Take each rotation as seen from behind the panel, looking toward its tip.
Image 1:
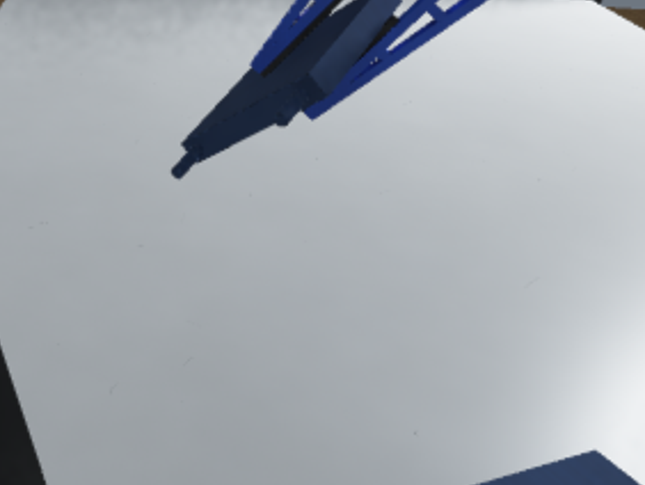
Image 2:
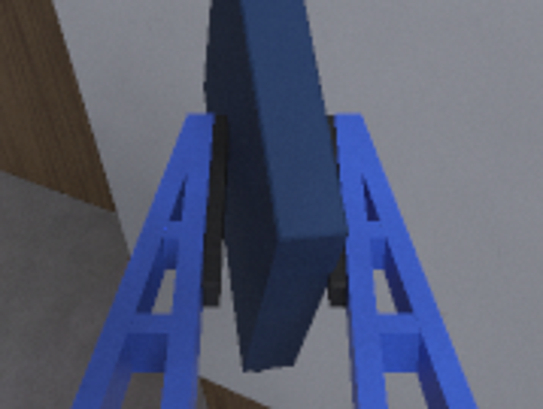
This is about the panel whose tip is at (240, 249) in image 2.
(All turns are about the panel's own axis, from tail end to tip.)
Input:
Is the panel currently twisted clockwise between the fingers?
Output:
no
